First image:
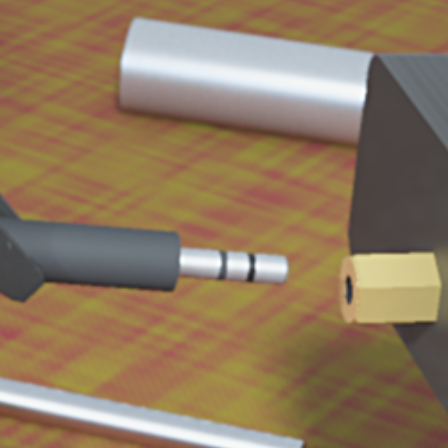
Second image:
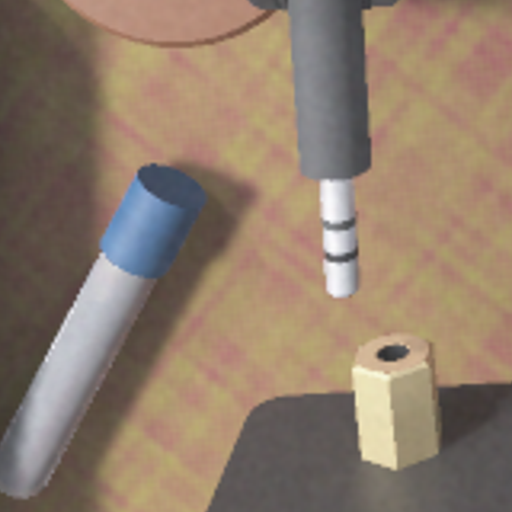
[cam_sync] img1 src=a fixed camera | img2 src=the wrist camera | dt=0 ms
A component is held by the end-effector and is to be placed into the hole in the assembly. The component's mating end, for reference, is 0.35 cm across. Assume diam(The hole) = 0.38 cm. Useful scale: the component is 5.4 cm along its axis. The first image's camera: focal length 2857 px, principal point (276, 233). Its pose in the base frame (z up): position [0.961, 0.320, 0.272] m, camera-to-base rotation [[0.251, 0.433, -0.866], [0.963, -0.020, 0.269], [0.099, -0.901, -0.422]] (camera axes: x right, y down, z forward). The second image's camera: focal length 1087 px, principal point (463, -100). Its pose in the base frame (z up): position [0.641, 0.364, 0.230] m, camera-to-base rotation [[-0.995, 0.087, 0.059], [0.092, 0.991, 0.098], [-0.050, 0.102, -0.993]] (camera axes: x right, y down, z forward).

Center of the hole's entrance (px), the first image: (348, 290)
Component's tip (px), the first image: (286, 270)
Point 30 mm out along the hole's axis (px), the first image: (112, 296)
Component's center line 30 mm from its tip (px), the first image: (42, 251)
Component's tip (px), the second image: (343, 291)
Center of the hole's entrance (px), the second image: (392, 353)
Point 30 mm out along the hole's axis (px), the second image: (365, 85)
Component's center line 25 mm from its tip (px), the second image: (329, 62)
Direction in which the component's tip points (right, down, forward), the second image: [0.04, 0.98, 0.18]
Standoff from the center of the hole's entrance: 9.5 mm
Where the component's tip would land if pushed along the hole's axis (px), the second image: (353, 378)
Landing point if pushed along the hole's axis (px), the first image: (361, 269)

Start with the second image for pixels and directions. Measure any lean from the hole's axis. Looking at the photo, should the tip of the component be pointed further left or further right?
It should be pointed further right.

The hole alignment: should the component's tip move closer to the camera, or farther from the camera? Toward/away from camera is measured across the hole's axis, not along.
Farther

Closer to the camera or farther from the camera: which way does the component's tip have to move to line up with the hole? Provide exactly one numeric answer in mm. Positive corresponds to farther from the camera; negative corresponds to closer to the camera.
4.0

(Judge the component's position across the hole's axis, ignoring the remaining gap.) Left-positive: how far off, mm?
4.5 mm

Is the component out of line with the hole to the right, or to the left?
left

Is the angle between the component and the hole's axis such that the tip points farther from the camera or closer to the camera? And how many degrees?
Farther, 5.3°

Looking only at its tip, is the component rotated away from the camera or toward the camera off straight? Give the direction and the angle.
Away from the camera, 5.3°

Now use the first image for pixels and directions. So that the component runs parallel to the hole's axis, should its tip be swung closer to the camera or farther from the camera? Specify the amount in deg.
Farther, 0.8°

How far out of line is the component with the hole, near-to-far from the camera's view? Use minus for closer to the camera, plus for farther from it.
-5.4 mm

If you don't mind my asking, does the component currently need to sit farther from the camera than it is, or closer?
farther
